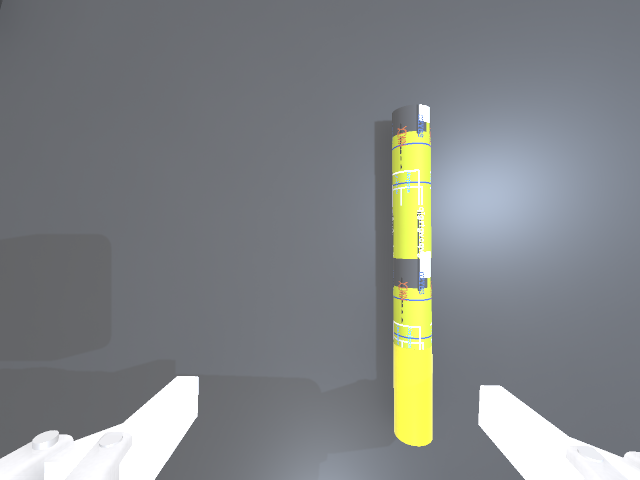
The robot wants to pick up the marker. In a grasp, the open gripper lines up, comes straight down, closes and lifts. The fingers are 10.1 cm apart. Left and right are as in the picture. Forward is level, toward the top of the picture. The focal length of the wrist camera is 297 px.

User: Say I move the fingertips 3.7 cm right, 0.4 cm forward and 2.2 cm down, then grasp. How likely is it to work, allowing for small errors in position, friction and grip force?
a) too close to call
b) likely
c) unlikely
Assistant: a

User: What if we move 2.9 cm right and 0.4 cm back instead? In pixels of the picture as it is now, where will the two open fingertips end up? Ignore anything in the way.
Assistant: (278, 406) and (558, 415)

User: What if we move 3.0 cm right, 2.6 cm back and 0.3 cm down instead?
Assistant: (282, 462) and (554, 470)

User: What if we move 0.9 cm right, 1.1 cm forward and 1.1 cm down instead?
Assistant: (231, 354) and (486, 362)

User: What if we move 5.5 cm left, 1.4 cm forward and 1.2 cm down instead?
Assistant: (69, 345) and (324, 353)

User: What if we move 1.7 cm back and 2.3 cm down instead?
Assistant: (219, 405) and (450, 412)

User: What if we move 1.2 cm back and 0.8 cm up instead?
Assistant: (188, 444) and (492, 453)

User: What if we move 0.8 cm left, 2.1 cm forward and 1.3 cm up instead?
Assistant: (154, 352) and (476, 362)

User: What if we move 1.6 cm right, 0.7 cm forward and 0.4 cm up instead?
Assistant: (240, 381) and (531, 390)
